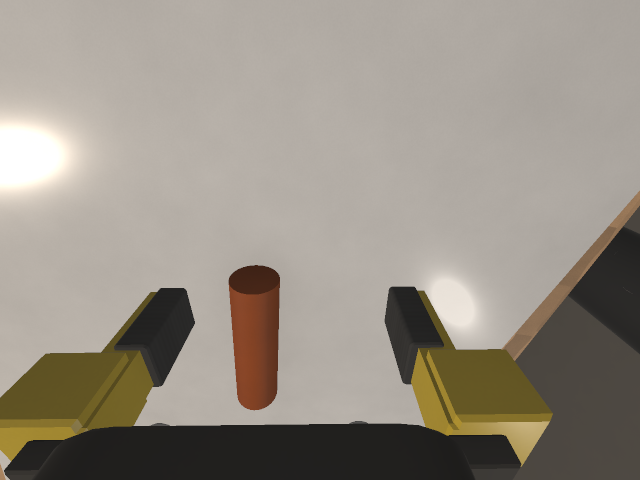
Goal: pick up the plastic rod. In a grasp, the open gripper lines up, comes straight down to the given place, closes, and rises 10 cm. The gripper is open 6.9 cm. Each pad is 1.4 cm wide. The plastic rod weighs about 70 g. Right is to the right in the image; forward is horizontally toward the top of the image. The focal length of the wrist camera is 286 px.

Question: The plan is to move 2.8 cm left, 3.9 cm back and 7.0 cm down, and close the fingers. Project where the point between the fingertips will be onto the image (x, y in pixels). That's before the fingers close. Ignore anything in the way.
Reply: (257, 281)

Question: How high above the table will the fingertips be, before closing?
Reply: 1.0 cm

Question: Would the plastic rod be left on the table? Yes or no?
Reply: No

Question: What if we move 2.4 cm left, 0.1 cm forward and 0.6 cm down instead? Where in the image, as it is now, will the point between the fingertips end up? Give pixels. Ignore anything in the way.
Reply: (225, 294)

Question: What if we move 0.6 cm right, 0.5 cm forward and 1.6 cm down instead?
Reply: (307, 268)

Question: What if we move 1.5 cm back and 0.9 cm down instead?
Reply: (292, 320)

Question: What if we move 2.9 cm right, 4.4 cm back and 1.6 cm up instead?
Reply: (368, 424)

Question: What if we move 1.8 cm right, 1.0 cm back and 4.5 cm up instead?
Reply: (354, 467)

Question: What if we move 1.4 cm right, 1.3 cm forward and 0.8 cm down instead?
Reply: (328, 262)

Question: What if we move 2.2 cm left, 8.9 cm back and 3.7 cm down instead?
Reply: (265, 379)
